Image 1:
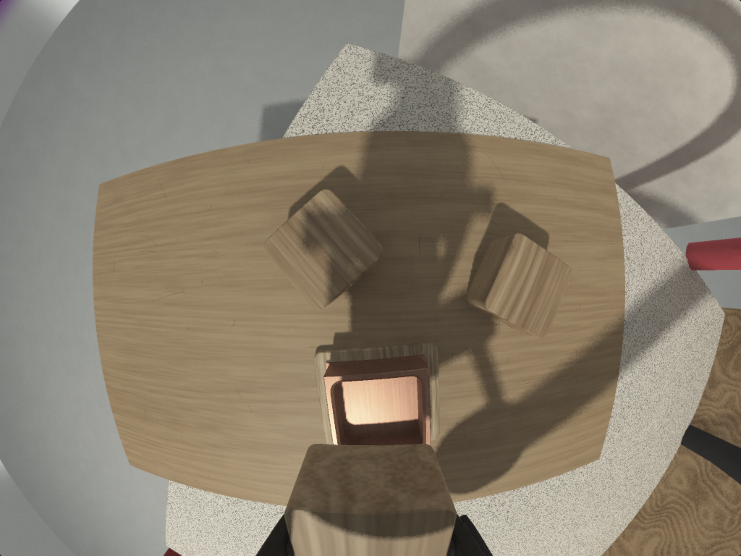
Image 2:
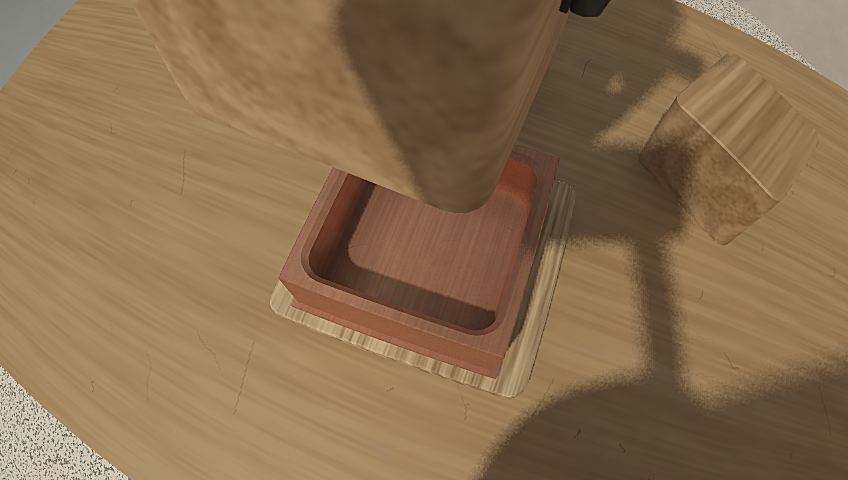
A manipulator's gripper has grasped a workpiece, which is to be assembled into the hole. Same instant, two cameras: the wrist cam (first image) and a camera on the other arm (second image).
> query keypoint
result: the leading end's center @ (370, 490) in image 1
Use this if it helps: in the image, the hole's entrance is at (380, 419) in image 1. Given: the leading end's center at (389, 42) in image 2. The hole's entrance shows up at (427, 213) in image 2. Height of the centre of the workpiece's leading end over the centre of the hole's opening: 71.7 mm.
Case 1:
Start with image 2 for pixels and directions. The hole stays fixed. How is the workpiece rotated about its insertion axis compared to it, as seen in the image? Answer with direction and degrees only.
clockwise 5 degrees

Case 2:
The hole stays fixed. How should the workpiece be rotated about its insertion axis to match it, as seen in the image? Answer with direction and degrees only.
counterclockwise 5 degrees

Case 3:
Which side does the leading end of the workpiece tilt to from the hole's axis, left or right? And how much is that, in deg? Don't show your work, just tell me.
0°

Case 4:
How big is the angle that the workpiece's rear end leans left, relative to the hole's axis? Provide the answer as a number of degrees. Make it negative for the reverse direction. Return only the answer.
0
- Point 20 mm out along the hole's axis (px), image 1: (381, 433)
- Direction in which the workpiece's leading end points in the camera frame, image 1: [0.00, 0.00, 1.00]
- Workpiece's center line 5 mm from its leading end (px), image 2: (387, 22)
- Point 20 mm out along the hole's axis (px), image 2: (427, 180)
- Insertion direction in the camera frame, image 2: [-0.01, 0.40, 0.92]
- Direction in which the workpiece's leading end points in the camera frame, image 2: [-0.01, 0.40, 0.92]
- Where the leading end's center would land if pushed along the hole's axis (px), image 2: (403, 214)
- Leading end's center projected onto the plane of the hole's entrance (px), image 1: (370, 424)
